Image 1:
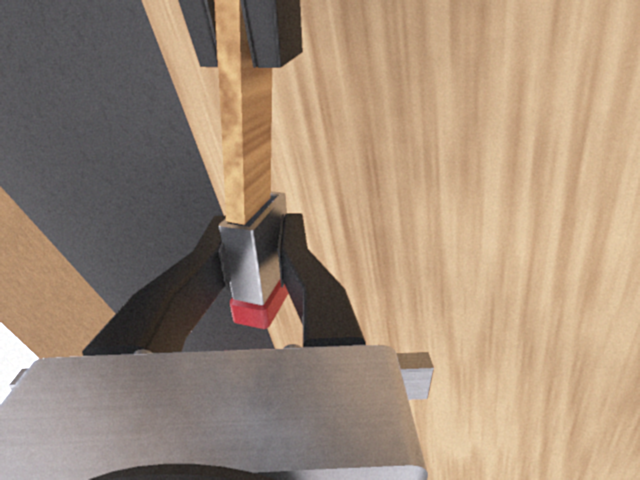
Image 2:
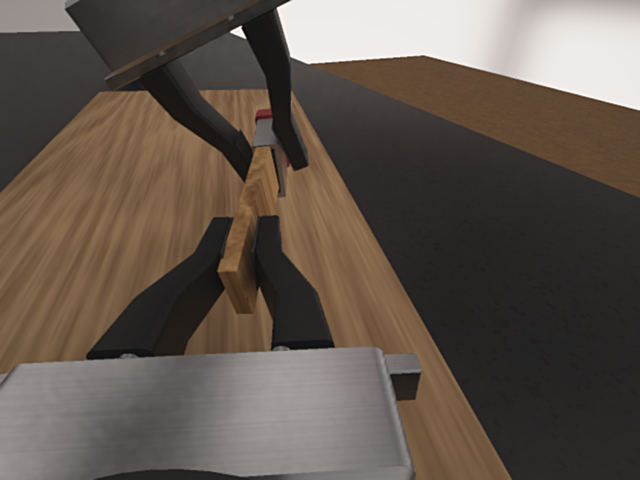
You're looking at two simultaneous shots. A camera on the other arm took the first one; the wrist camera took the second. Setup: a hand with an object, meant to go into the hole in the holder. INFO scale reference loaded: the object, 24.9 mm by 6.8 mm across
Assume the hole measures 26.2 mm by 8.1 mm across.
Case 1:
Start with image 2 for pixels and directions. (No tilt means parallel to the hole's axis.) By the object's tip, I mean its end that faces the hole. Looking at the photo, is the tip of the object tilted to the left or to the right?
To the right.
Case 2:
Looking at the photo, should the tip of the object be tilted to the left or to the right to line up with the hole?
To the left.
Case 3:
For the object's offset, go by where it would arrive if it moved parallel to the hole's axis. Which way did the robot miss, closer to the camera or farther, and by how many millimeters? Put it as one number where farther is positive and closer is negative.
-4 mm
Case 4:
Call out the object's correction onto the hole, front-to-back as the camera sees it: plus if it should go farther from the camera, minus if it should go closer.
+4 mm
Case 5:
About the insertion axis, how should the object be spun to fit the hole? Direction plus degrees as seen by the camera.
CW 2°
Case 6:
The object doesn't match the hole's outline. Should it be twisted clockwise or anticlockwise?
clockwise
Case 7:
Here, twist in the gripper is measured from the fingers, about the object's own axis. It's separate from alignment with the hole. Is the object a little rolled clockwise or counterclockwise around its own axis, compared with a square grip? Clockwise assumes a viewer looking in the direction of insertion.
counterclockwise
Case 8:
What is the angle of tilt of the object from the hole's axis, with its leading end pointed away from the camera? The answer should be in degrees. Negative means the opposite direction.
-5
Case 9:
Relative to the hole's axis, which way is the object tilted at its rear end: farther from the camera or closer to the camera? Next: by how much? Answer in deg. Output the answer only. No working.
farther, 5°
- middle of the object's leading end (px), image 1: (250,208)
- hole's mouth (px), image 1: (254,208)
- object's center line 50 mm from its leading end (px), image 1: (247,61)
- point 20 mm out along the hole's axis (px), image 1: (248,157)
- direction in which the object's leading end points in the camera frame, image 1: [-0.08, 0.86, 0.50]
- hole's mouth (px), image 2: (269,172)
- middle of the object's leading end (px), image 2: (268,167)
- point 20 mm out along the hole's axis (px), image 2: (267,193)
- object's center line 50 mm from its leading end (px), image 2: (251,233)
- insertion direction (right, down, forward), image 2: [-0.05, -0.64, 0.77]
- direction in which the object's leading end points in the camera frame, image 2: [0.04, -0.69, 0.72]
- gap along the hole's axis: 2 mm
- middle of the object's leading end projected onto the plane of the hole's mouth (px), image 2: (268,166)
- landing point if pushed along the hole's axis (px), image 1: (250,212)
